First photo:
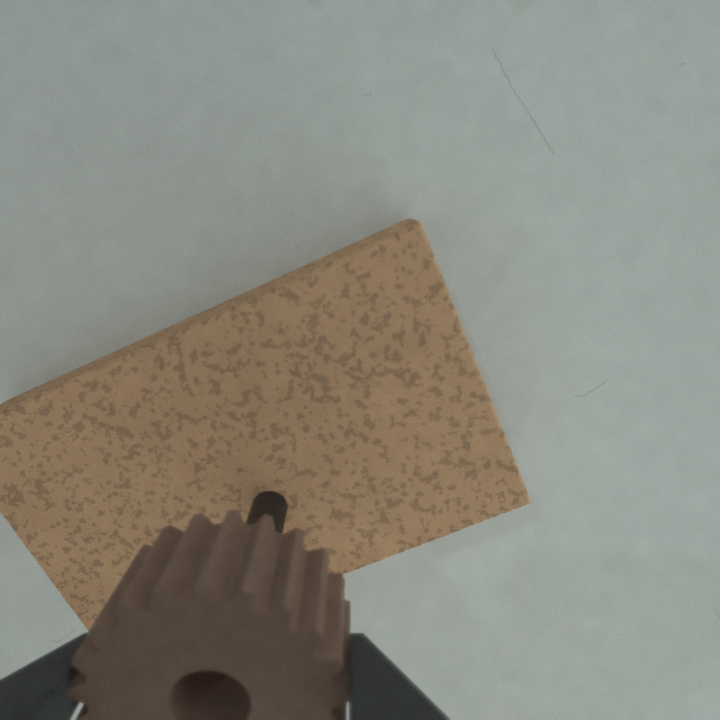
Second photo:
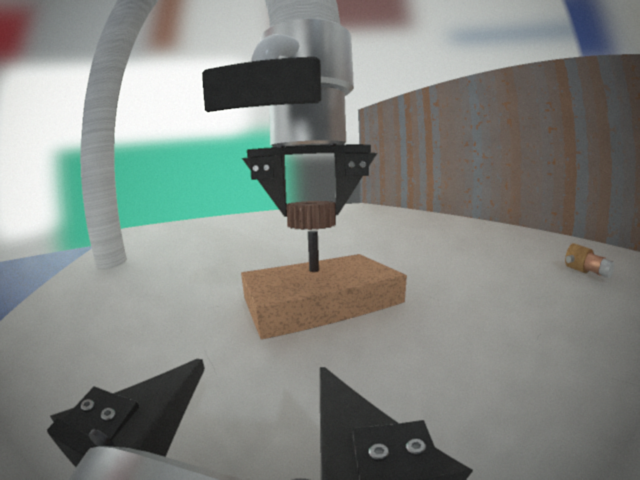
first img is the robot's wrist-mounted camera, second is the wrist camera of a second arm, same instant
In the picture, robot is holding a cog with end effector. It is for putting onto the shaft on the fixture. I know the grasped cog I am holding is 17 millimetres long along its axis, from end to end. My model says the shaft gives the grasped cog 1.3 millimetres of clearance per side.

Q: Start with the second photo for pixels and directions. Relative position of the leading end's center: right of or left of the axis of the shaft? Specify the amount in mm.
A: left, 0.7 mm

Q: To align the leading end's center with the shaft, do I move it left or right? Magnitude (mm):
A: right, 0.7 mm

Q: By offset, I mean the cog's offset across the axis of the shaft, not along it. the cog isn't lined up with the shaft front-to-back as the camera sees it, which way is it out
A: forward, toward the camera

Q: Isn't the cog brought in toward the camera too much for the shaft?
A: Yes
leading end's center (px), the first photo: (237, 609)
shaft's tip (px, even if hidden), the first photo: (242, 608)
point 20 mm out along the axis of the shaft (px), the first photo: (214, 711)
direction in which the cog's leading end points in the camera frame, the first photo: [-0.01, -0.28, 0.96]
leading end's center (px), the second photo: (311, 225)
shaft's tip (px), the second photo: (312, 231)
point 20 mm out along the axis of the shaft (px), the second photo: (311, 206)
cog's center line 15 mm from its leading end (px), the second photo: (310, 206)
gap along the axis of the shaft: 5.7 mm
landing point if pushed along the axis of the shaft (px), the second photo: (311, 232)
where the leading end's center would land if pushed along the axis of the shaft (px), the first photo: (243, 585)
